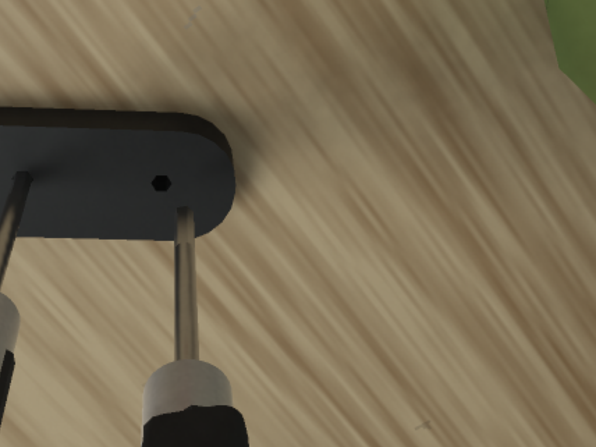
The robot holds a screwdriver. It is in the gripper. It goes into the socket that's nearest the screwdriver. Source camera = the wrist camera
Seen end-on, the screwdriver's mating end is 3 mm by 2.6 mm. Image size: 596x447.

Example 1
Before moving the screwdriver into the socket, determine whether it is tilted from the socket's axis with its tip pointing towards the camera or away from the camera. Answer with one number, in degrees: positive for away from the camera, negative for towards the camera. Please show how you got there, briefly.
If it were straight, the screwdriver would be seen about 32° from end-on
It's seen about 32° from end-on
Its rear end leans 32 - 32 = 0°
=> 0

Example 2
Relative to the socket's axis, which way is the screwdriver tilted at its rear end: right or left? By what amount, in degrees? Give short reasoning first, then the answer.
Tip at (183,213)
30 mm back along its center line: (186,346)
If it were straight, that would be at (186,346)
The difference has a component of 0.0 px left
At about 8.25 px/mm, that's 0.0 / 8.25 = 0.0 mm
Its rear end leans asin(0.0 / 30) = 0° that way
=> 0°

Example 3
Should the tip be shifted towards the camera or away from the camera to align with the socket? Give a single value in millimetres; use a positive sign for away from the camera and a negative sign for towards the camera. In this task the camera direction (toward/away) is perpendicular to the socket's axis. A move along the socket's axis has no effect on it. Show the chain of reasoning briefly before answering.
Tip at (183,213), socket at (161,183)
Gap along the axis ≈ 8.5 mm
Pushed straight in, it lands at (183,184)
Its miss has a component of 1.5 px away from the camera
Scale that way ≈ 5.47 px/mm
Offset = 1.5 / 5.47 = 0.3 mm
=> -0.3

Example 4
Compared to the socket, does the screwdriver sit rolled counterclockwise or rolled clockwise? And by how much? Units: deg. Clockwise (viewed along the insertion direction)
Counterclockwise, 14°

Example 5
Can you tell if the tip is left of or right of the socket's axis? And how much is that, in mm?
Right, 3.5 mm

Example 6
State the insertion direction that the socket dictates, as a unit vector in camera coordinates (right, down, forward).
[-0.04, -0.34, 0.94]

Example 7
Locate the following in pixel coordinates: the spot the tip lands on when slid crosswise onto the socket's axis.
(160,211)
